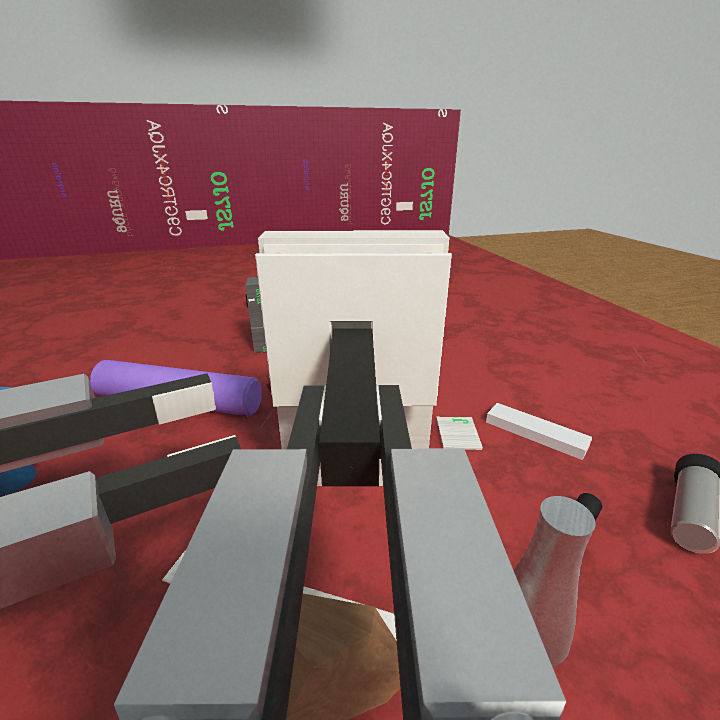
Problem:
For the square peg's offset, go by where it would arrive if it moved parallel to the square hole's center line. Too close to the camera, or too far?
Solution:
Too far.
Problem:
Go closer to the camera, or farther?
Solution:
Closer.
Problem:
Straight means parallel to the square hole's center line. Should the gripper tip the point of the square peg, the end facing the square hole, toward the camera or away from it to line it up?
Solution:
Away from it
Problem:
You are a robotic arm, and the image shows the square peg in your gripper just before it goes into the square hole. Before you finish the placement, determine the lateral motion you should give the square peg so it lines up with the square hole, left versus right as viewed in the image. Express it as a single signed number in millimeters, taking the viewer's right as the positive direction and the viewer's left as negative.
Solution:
-0.7 mm
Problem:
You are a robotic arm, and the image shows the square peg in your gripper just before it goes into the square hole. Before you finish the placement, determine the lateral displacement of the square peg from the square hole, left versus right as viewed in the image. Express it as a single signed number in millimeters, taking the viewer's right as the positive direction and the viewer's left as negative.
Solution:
+0.7 mm
